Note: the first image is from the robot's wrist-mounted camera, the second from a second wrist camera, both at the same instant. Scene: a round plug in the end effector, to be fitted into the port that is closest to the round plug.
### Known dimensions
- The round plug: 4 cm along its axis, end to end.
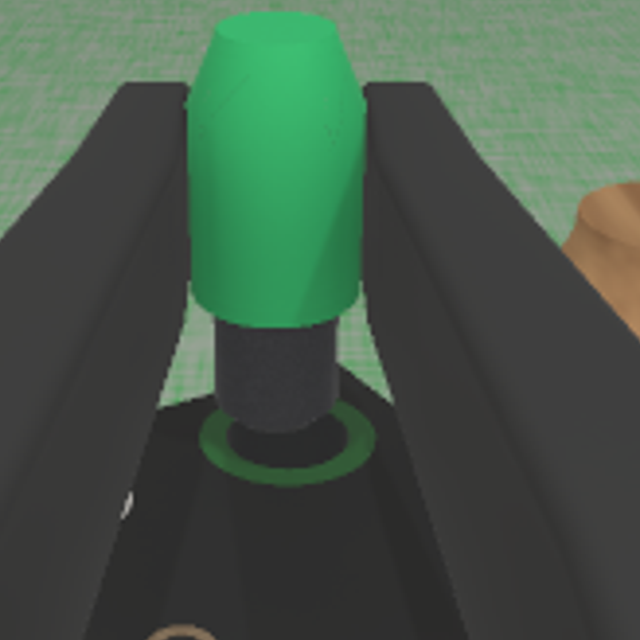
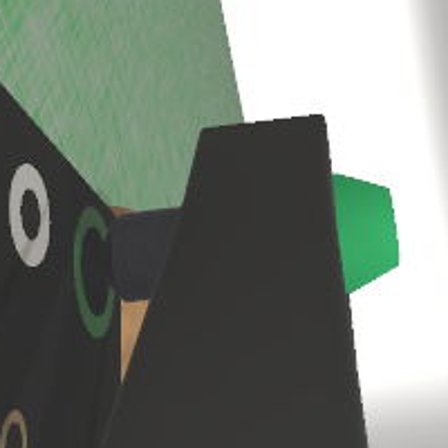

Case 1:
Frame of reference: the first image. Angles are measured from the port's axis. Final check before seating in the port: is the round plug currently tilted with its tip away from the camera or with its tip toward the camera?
It is tilted with its tip 3° away from the camera.
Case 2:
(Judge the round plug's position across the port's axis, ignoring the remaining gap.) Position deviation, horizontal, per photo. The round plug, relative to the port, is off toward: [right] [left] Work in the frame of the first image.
Left
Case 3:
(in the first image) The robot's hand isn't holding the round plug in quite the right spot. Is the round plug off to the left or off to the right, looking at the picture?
It's off to the left.
